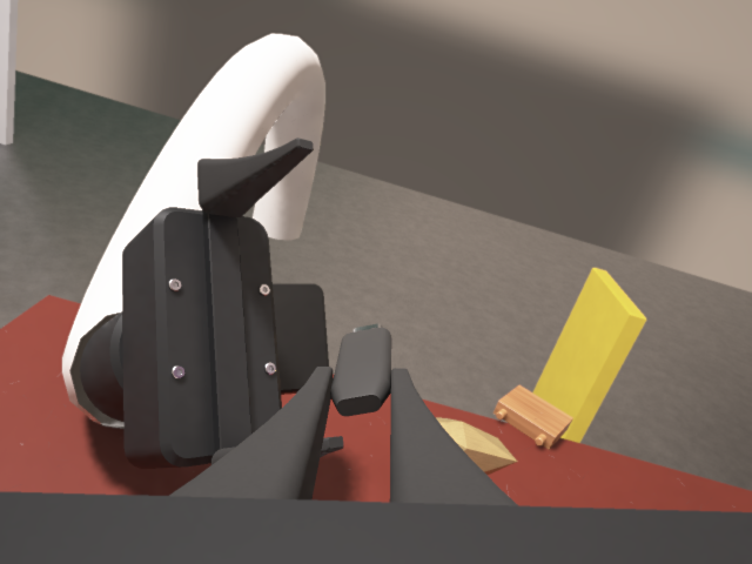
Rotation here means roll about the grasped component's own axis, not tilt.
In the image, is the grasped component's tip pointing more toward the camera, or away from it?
Away
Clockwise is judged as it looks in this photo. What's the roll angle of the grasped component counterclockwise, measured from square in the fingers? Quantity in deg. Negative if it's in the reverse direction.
12
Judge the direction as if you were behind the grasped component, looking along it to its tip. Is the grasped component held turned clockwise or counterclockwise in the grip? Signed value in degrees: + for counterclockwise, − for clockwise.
12
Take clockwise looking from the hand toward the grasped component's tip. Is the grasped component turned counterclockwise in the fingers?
Yes
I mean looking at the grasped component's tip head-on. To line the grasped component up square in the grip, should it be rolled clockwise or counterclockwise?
Counterclockwise
